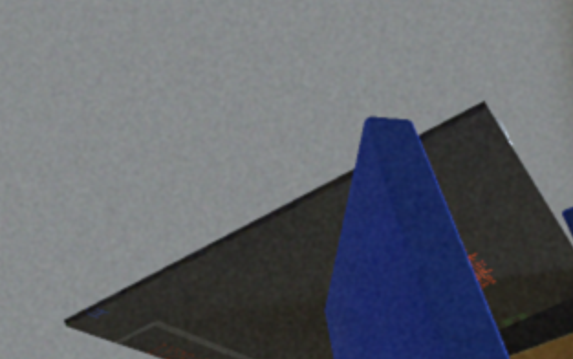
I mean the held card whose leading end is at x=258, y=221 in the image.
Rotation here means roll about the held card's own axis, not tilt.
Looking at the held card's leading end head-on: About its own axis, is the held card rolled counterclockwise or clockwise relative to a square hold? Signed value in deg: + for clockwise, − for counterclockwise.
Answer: -3
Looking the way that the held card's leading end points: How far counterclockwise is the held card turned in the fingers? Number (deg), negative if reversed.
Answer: -3
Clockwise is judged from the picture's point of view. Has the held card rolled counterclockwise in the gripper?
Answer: yes
